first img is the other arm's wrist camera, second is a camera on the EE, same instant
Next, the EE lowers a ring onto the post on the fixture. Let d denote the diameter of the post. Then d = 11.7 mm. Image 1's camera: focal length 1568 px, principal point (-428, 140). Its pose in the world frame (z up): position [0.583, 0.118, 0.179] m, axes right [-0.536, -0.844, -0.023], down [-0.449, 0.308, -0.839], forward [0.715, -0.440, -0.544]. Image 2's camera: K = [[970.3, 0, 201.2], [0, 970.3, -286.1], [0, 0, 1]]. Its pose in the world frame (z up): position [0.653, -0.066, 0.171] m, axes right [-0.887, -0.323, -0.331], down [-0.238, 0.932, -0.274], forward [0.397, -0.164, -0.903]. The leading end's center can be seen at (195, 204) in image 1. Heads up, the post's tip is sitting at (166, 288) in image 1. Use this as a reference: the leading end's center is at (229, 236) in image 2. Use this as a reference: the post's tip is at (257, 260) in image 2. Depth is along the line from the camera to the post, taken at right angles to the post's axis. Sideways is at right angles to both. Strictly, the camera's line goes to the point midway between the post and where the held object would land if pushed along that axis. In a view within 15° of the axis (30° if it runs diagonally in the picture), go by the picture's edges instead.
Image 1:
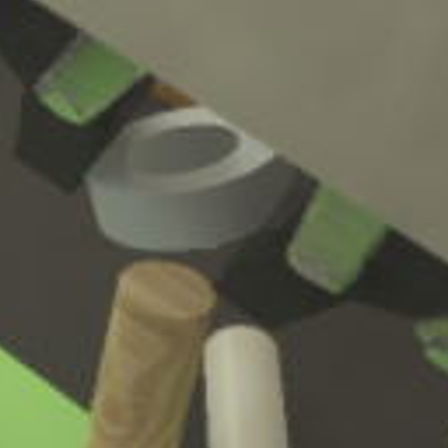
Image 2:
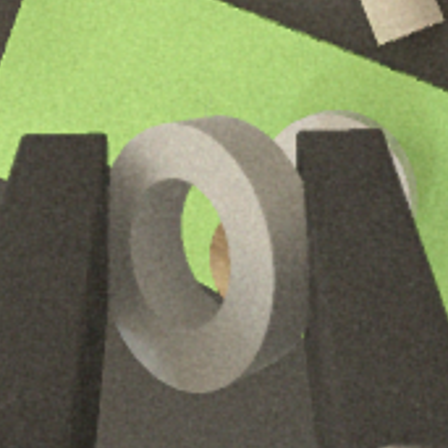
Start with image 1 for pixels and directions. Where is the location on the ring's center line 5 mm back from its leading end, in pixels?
(187, 169)

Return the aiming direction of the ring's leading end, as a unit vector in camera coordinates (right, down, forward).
[0.33, 0.89, 0.33]

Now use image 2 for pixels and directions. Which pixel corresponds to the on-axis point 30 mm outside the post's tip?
(160, 342)

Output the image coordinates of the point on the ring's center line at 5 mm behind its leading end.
(197, 246)

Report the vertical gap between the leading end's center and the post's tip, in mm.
10.6

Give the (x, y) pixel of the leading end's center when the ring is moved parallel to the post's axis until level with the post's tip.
(257, 216)

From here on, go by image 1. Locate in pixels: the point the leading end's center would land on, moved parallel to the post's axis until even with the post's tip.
(179, 271)

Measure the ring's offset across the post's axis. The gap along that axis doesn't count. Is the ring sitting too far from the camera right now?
Yes

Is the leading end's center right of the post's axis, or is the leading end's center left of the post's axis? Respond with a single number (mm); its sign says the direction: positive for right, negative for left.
+1.0

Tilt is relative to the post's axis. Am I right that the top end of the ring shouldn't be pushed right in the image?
No

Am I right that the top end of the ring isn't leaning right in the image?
Yes

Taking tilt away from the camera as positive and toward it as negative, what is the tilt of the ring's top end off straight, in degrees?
+3°

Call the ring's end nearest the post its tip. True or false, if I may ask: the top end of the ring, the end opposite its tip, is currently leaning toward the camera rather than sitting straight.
False
